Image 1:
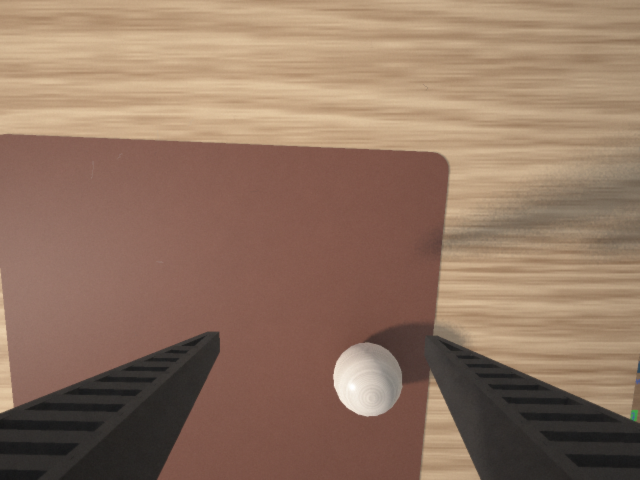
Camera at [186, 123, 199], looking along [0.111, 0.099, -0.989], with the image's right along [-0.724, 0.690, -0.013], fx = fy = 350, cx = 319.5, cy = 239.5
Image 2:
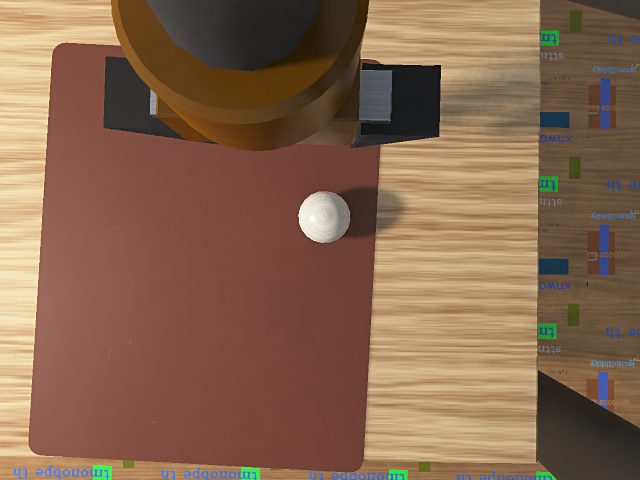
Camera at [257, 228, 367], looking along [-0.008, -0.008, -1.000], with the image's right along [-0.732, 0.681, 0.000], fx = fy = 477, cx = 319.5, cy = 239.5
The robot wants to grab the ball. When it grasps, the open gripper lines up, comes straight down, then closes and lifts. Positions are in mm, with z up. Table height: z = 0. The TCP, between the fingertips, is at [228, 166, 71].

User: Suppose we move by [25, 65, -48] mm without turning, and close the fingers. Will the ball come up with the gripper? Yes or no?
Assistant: No

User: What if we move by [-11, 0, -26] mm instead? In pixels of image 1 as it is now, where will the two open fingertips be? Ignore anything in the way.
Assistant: [253, 301] and [426, 304]

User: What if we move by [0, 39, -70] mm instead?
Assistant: [301, 335] and [434, 337]

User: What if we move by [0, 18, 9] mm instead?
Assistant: [248, 387] and [465, 391]

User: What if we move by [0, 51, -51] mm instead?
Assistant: [315, 366] and [460, 368]
